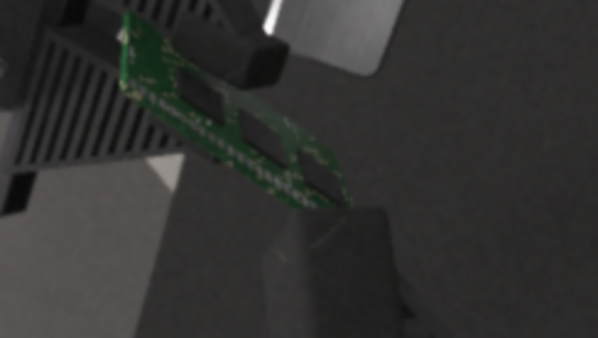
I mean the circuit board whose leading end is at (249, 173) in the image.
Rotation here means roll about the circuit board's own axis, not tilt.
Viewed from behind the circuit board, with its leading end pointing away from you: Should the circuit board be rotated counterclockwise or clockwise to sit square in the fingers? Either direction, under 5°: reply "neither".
clockwise
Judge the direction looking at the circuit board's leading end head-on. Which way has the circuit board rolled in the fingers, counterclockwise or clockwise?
clockwise
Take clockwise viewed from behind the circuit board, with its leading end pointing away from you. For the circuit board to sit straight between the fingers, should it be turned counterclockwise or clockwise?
clockwise
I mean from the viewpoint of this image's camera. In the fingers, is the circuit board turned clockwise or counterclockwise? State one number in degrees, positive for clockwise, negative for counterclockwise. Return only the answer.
+18.7
